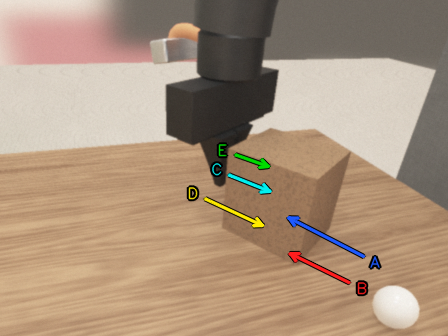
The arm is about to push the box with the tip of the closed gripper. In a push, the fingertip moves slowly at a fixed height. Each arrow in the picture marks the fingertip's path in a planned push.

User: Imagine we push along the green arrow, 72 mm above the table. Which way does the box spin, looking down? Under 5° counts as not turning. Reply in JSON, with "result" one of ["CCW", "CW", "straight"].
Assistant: {"result": "straight"}
